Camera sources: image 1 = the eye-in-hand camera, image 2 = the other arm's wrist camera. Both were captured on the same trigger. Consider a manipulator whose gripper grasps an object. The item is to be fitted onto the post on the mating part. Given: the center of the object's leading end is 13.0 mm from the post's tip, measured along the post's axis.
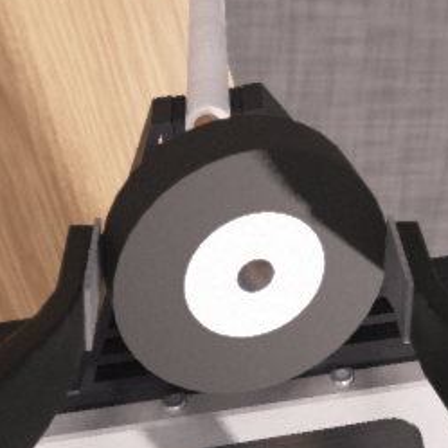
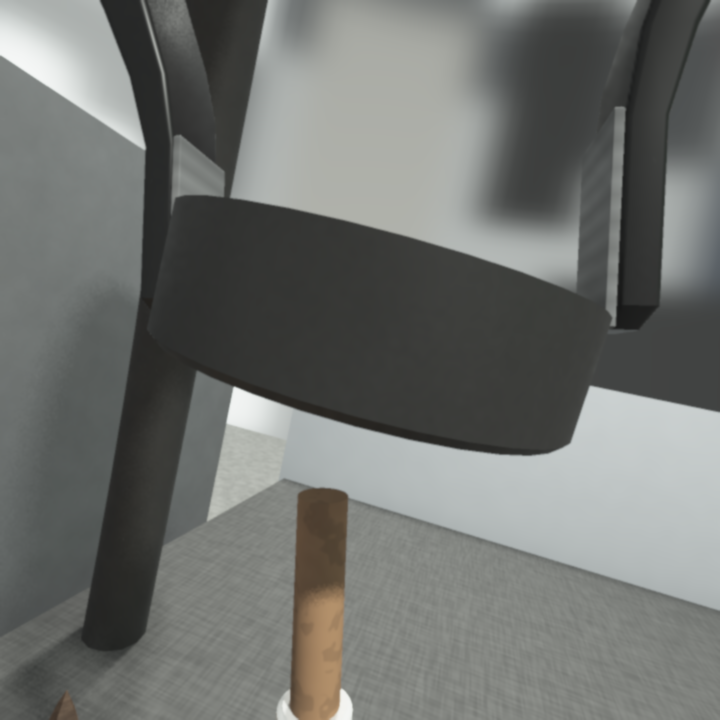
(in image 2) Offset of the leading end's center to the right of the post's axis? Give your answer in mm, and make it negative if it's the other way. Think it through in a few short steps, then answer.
Leading end at [359, 377], post at [323, 495]
Gap along the axis ≈ 13.0 mm
Pushed straight on, it lands at [354, 502]
Its miss has a component of 31.9 px to the right
Scale that way ≈ 9.49 px/mm
Offset = 31.9 / 9.49 = 3.4 mm
Answer: 3.4

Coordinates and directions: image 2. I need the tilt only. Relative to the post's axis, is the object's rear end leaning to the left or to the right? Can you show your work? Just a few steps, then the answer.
Leading end at [359, 377]
10 mm back along its center line: [385, 282]
If it were straight, that would be at [363, 279]
The difference has a component of 21.6 px to the right
At about 9.84 px/mm, that's 21.6 / 9.84 = 2.2 mm
Its rear end leans asin(2.2 / 10) = 13° that way, so its leading end points to the left
Answer: right

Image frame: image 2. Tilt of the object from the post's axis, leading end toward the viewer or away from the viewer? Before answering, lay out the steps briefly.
If it were straight, the object would be seen about 87° from end-on
It's seen about 81° from end-on
Its rear end leans 87 - 81 = 6° toward the viewer, so its leading end points away from the viewer
Answer: away

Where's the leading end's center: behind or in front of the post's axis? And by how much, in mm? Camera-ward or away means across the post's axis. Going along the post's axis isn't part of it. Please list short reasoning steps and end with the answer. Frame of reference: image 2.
Image 2: leading end at [359, 377], post at [323, 495]
Image 1: leading end at [234, 233], post at [209, 186]
Let g be the gap along the axis, d the offset away from image 2's camera, and s the offset to the right in image 2
s ≈ 3.4 mm
In image 2 it looks 11.7 mm out along the axis: 0.95 g + 0.3 d - 0.01 s = 11.7
In image 1 it looks 7.1 mm out along the axis: 0.46 g - 0.87 d - 0.19 s = 7.1
Solving: g = 13.0 mm, d = -2.0 mm
Answer: in front, 2.0 mm

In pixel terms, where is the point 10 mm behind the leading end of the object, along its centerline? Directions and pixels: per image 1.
[253, 270]

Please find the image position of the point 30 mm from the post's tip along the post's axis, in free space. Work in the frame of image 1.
[210, 288]

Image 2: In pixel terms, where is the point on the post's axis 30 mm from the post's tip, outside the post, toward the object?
[333, 215]

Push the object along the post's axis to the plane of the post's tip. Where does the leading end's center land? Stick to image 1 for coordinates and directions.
[232, 193]

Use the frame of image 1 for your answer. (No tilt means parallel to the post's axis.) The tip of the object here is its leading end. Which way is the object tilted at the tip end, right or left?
Left
